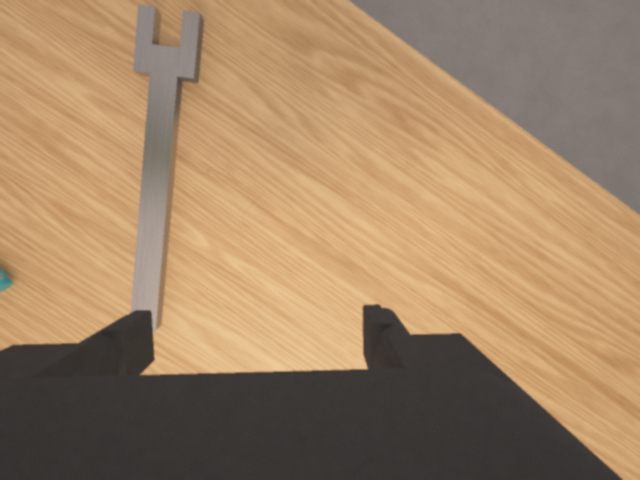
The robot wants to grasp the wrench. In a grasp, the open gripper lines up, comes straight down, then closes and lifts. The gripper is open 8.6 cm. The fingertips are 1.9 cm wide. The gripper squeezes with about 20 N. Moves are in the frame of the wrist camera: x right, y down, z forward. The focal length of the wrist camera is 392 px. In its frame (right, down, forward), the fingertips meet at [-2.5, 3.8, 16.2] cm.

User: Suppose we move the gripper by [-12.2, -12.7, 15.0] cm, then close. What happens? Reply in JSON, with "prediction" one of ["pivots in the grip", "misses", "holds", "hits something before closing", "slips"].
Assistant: {"prediction": "holds"}

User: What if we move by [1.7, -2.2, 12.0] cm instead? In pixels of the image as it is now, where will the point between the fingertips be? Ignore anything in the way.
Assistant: [308, 262]

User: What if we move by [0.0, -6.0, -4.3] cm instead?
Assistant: [236, 168]

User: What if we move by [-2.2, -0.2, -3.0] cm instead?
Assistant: [177, 347]

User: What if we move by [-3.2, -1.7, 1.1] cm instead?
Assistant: [190, 289]
